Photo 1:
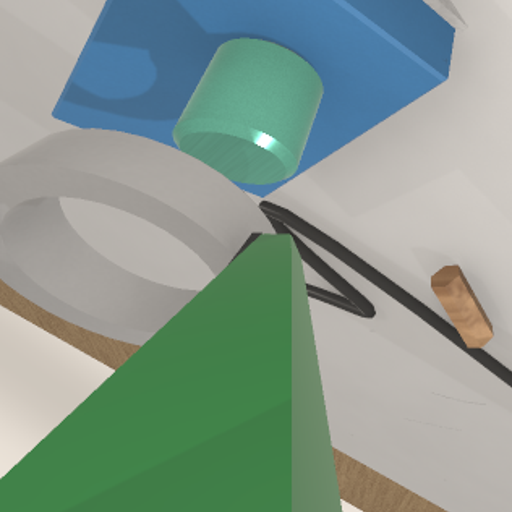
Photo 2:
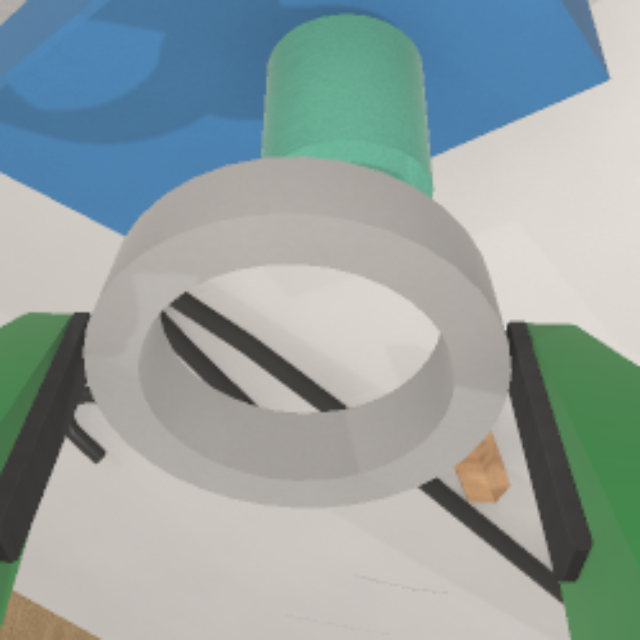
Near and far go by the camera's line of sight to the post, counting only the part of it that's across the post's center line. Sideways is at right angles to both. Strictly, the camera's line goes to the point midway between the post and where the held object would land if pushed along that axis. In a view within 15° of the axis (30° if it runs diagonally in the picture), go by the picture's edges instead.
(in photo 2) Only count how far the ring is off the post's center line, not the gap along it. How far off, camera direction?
3 mm too close to the camera.
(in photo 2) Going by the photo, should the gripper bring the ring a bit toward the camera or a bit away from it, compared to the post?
A bit away from the camera, 3 mm.
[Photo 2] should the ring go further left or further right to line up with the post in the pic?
further right
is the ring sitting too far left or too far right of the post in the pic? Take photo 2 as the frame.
too far left
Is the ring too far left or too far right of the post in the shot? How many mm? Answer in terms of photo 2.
Left, 5 mm
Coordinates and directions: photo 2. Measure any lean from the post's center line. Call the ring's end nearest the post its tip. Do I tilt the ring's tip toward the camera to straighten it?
Yes.
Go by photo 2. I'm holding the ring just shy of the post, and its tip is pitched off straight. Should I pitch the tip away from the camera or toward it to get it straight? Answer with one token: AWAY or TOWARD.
TOWARD
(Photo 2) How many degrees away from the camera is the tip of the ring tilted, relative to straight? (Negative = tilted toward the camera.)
22°
